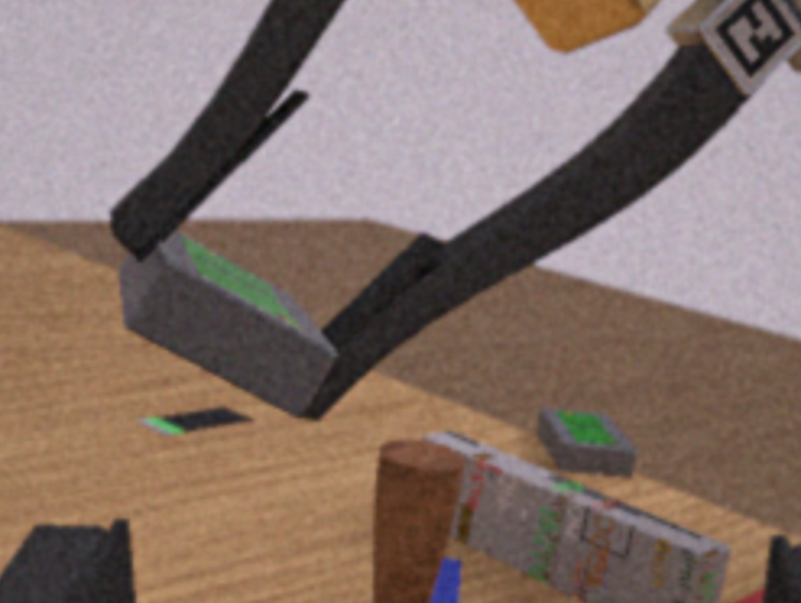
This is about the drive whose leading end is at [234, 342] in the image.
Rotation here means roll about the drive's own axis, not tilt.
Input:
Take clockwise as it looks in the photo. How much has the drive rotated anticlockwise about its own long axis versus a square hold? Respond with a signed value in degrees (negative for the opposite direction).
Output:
16

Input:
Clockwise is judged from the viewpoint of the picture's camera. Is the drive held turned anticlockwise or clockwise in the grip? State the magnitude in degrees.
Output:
16° anticlockwise
